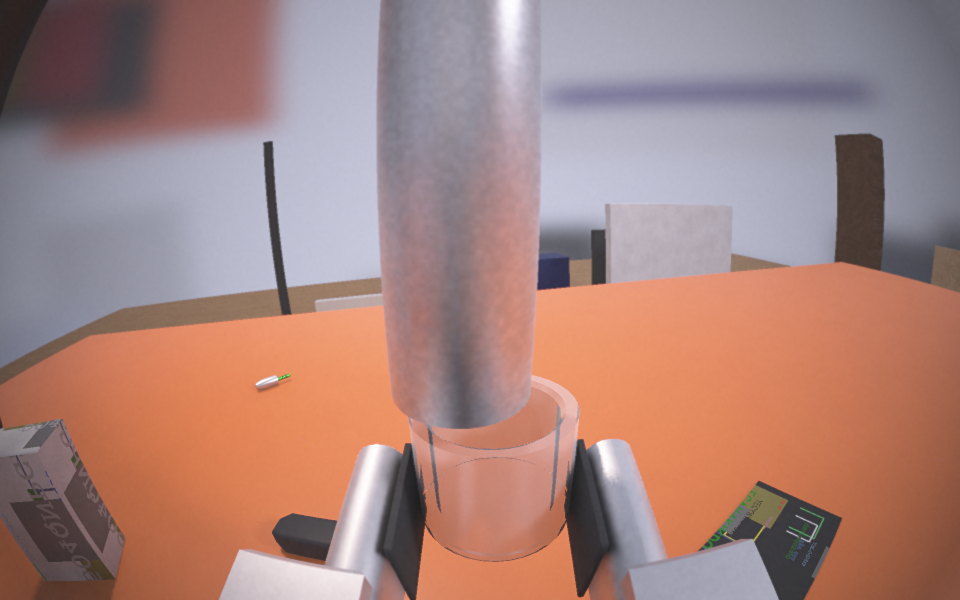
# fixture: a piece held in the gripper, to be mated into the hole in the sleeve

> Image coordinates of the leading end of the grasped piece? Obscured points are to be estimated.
(460, 387)

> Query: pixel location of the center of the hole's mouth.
(493, 406)

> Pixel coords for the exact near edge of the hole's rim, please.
(497, 445)

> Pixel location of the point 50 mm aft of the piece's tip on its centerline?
(459, 56)

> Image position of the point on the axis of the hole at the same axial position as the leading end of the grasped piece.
(492, 378)

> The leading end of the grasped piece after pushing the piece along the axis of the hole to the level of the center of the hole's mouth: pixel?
(462, 416)

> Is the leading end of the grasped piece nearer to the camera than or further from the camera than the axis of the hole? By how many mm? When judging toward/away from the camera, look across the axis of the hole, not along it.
Nearer, 3.0 mm

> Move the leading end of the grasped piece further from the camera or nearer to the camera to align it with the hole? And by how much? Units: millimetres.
Further, 3.0 mm

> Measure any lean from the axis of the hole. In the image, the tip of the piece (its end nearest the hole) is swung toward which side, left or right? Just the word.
left

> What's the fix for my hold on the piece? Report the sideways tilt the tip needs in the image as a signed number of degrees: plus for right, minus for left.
2°

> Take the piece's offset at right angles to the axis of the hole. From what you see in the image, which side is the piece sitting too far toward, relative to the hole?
The left

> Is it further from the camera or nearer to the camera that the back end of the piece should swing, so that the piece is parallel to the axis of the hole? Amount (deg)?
Further, 4 degrees

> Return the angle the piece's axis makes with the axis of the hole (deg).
5 degrees
